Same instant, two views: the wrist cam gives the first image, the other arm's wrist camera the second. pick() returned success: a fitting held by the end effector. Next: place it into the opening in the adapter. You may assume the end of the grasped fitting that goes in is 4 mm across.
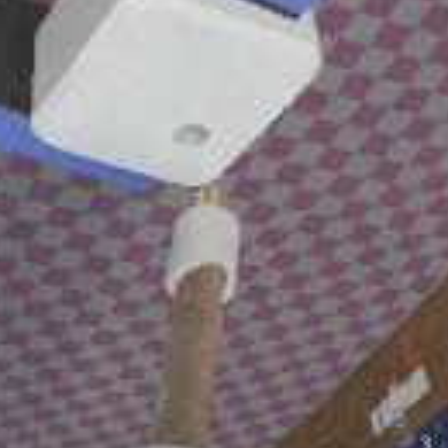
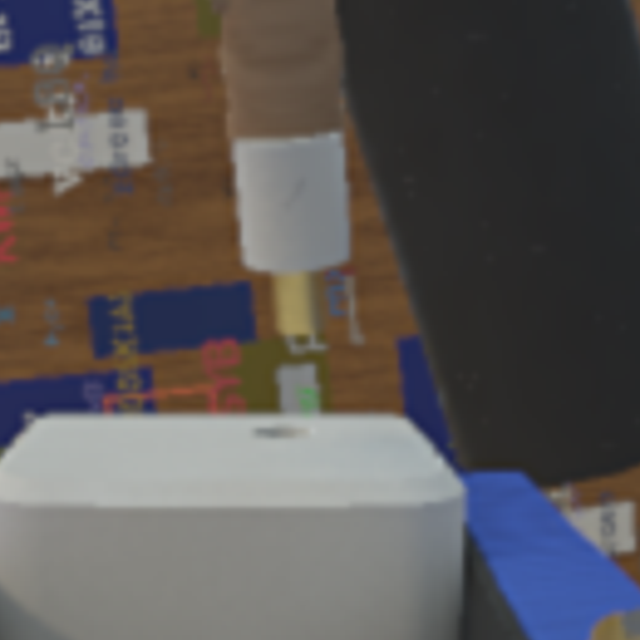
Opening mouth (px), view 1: (191, 136)
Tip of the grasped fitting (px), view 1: (211, 197)
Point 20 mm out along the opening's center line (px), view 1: (200, 271)
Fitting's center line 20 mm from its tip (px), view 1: (195, 320)
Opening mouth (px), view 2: (282, 431)
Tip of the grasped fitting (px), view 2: (302, 326)
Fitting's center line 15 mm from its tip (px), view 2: (287, 129)
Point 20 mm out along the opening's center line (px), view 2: (282, 156)
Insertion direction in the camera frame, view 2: [0.00, 1.00, -0.07]
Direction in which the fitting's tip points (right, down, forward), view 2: [0.09, 0.98, 0.16]
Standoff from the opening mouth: 7.4 mm
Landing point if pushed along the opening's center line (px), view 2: (302, 424)
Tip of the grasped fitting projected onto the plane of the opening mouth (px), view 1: (208, 150)
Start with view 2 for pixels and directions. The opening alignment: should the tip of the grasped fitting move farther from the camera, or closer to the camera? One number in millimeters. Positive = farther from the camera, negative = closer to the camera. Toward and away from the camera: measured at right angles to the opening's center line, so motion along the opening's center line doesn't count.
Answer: -3.5
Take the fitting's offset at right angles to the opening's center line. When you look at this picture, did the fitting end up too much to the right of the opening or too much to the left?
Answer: right
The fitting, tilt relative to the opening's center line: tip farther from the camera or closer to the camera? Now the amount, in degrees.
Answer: 14° farther
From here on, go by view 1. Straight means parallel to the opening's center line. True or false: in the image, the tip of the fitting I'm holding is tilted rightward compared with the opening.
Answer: True
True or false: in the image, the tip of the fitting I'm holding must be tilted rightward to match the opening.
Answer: False
